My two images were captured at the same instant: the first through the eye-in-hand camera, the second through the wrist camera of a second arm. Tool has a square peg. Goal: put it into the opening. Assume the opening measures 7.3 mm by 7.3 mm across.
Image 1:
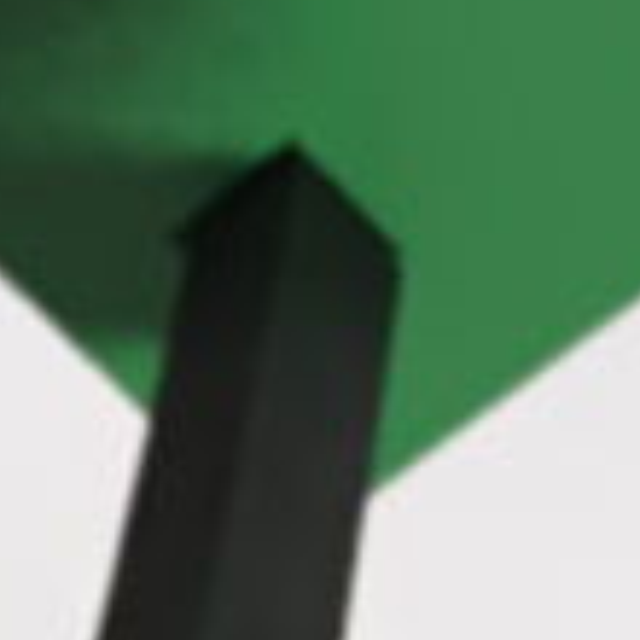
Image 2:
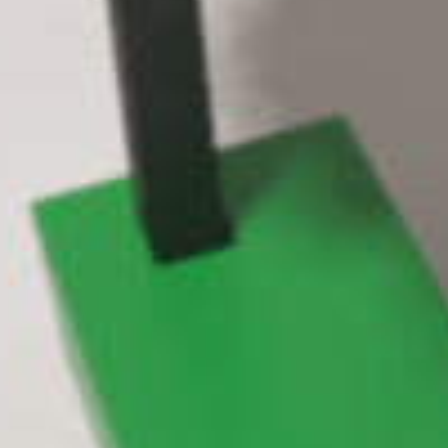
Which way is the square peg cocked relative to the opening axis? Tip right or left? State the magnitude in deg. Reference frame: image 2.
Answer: Left, 2.5°

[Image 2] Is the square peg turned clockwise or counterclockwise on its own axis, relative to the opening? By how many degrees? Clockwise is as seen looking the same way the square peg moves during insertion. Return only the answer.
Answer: 0.0°
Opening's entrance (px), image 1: (285, 245)
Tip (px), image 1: (296, 259)
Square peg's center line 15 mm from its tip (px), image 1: (261, 432)
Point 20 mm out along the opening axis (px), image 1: (251, 494)
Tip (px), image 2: (180, 230)
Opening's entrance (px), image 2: (188, 230)
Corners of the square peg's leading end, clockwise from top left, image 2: (135, 217), (207, 199), (227, 243), (153, 262)
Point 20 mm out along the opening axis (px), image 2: (157, 54)
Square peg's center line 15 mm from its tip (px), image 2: (164, 98)
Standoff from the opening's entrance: 0.0 cm
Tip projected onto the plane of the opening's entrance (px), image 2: (181, 232)
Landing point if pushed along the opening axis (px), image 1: (296, 255)

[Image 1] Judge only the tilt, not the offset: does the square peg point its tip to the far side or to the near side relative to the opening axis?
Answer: Far side

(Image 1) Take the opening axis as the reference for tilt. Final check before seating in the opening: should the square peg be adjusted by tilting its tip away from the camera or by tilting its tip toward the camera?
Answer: It should be adjusted by tilting its tip 1.6° toward the camera.
